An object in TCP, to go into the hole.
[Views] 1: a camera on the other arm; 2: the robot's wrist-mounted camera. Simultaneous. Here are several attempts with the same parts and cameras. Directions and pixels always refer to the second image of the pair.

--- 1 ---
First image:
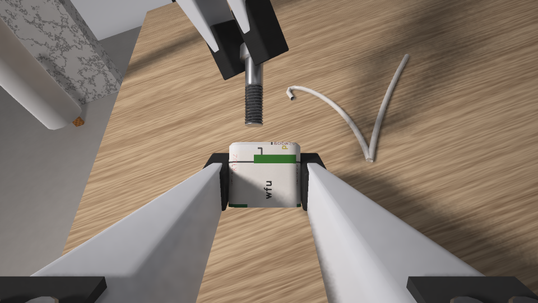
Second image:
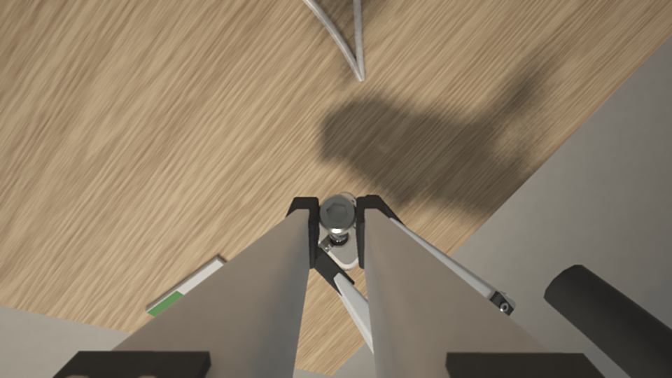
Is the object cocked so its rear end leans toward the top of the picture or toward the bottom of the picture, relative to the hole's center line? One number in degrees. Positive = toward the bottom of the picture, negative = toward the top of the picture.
0

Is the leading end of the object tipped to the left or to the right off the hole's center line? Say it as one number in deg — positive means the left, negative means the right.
0

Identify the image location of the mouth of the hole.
(338,235)

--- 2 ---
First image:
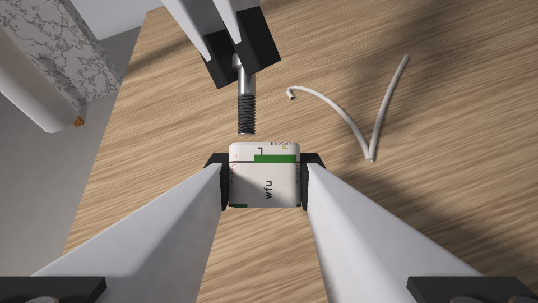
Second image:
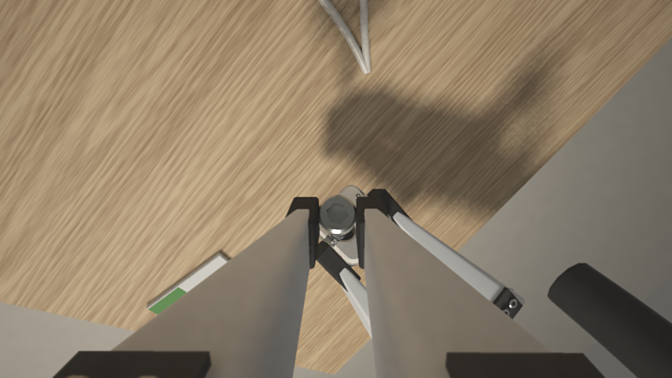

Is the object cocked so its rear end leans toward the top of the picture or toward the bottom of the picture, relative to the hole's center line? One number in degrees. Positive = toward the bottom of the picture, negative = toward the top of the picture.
1

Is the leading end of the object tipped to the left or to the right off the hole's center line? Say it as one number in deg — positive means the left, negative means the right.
1

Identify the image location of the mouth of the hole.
(344,229)
